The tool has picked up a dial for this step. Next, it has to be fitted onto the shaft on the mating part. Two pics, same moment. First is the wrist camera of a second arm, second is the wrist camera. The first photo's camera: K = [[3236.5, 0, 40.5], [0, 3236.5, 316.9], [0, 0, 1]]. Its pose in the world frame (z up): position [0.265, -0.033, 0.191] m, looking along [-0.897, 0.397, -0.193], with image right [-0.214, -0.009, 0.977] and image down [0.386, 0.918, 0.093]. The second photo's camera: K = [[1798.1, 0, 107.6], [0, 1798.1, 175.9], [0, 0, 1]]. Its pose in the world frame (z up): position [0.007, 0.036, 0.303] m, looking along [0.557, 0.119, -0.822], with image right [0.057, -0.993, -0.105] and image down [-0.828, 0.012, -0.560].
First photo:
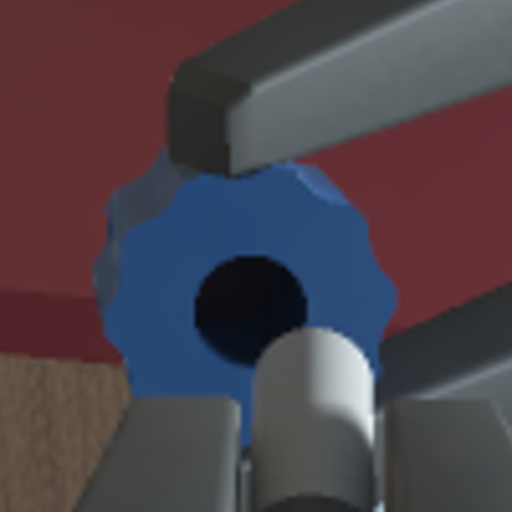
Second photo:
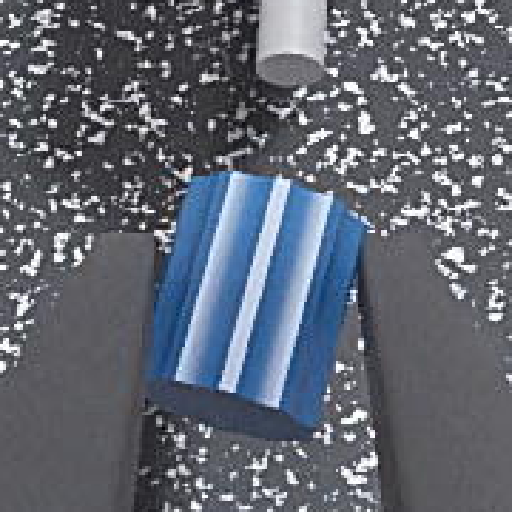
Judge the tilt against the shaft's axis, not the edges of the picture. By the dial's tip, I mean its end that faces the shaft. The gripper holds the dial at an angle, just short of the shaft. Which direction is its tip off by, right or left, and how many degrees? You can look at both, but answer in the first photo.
Right, 5.7 degrees
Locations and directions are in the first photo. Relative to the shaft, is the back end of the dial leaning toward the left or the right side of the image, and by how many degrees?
Toward the left side, 5.7 degrees
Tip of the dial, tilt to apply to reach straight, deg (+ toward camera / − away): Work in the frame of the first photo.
-11.4°
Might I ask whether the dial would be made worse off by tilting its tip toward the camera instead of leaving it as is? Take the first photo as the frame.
Yes
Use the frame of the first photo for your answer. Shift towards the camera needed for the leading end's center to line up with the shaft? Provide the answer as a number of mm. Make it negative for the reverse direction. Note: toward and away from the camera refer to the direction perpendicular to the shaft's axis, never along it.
0.6
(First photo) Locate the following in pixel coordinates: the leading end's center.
(250, 311)
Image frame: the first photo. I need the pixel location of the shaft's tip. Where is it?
(312, 382)
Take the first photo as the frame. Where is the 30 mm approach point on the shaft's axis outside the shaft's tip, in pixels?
(313, 205)
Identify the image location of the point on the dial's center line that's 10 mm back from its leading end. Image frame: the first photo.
(236, 285)
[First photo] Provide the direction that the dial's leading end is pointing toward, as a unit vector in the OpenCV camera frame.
[0.02, 0.16, -0.99]
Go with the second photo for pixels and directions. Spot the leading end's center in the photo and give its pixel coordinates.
(276, 209)
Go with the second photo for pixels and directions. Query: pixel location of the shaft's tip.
(289, 70)
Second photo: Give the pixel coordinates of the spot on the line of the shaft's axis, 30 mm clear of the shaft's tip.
(272, 380)
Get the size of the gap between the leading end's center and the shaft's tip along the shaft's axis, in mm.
12.4 mm
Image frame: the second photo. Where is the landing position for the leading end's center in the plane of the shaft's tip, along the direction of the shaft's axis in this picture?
(283, 89)
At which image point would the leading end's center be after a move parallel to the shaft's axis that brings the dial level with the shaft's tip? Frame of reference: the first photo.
(245, 391)
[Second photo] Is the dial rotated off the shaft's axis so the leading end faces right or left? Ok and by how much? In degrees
Right, 11.1 degrees
